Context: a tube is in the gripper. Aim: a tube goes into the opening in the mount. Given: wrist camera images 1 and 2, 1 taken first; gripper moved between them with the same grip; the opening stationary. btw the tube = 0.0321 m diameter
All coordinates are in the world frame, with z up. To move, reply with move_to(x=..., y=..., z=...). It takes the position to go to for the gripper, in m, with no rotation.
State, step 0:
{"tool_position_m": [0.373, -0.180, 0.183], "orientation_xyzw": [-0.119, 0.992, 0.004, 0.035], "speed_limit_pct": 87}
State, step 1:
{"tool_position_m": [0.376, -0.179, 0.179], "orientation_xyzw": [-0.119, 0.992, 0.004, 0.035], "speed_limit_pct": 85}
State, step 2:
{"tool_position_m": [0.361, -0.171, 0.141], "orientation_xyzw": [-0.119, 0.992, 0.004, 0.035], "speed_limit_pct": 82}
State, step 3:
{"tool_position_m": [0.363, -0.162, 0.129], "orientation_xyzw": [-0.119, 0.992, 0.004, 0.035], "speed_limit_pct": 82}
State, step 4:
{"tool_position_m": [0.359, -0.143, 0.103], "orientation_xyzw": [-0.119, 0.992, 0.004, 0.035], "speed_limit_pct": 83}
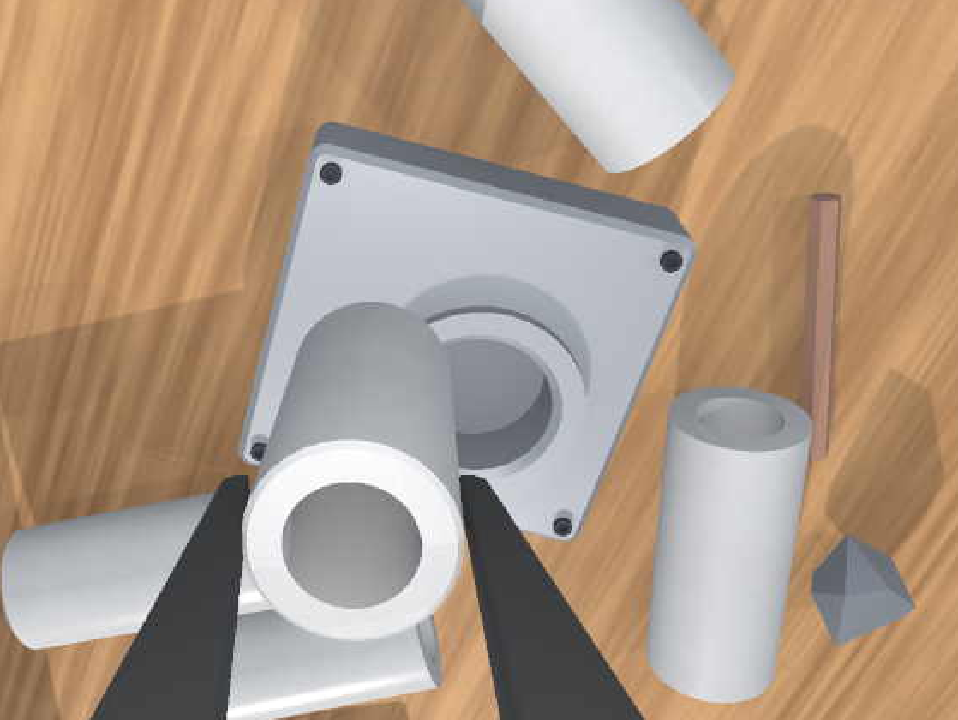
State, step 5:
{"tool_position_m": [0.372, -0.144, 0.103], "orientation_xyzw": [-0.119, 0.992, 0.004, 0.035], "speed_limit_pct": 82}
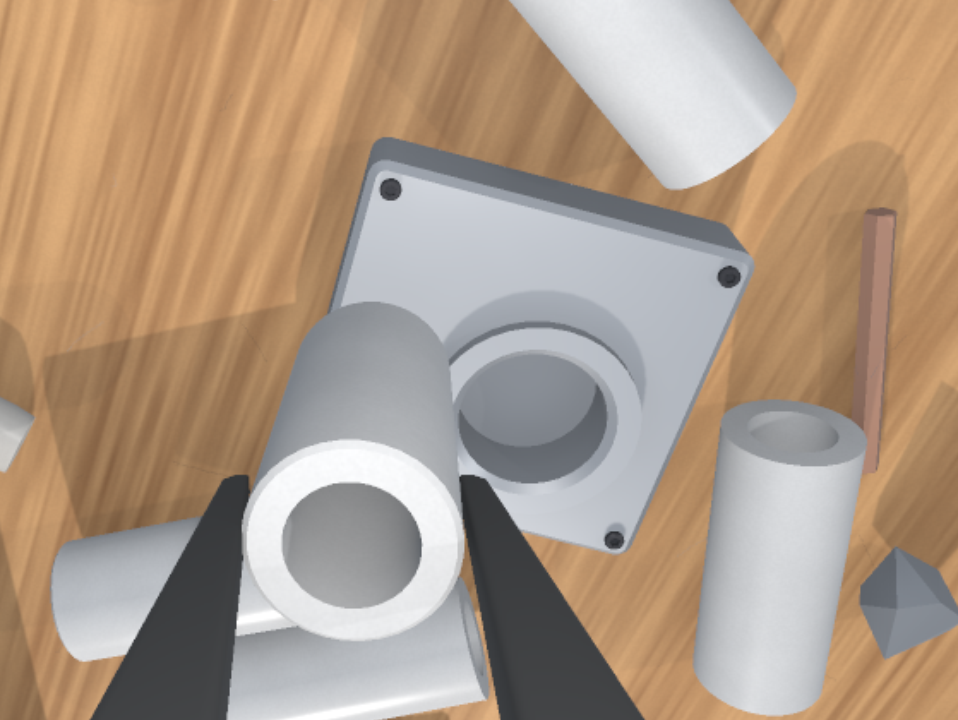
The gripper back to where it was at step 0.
move_to(x=0.373, y=-0.180, z=0.183)
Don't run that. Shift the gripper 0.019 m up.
move_to(x=0.372, y=-0.144, z=0.122)
